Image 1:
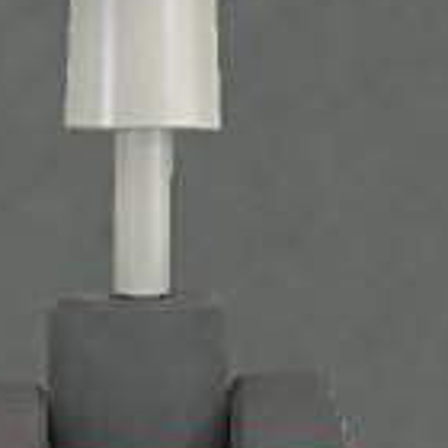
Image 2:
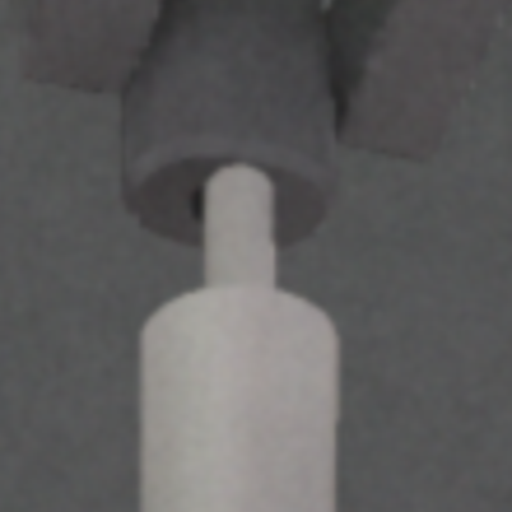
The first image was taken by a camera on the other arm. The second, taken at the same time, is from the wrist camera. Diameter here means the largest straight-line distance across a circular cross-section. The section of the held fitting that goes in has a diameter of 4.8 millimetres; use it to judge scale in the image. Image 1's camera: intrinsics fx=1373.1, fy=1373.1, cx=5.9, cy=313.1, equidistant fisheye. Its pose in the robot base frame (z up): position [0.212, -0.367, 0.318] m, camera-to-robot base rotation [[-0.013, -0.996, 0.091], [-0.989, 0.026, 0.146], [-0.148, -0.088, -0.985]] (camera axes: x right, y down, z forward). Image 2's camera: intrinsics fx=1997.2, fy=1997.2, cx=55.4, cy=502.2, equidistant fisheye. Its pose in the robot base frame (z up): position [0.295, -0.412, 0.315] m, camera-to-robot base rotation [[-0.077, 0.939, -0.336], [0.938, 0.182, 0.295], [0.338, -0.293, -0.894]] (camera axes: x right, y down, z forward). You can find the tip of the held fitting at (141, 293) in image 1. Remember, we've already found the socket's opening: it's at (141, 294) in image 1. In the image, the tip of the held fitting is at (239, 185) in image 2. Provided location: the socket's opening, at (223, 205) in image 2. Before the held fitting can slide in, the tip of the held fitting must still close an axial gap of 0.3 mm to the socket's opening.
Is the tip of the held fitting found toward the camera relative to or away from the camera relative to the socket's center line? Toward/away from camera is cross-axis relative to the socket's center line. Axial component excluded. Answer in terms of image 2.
toward
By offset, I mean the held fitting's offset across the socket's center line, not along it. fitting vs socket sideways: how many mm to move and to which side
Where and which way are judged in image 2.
1.2 mm, left
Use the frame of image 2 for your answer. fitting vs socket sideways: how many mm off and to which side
1.2 mm, right
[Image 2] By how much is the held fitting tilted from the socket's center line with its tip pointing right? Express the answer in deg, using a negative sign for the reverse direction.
+1.4
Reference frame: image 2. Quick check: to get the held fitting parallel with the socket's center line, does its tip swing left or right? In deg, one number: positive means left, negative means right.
+1.4
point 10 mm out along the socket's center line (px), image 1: (137, 182)
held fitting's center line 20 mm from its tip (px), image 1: (143, 62)
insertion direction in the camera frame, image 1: [0.04, 1.00, 0.06]
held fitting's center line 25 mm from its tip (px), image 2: (238, 479)
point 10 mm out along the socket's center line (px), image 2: (226, 319)
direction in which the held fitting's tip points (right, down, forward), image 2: [0.05, -0.86, 0.52]
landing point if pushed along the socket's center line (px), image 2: (239, 182)
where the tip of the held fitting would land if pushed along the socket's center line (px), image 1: (141, 296)
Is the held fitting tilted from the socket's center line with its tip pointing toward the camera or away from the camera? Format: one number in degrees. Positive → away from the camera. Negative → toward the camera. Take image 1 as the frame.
+2.3
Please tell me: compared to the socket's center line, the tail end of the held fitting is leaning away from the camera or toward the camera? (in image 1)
toward
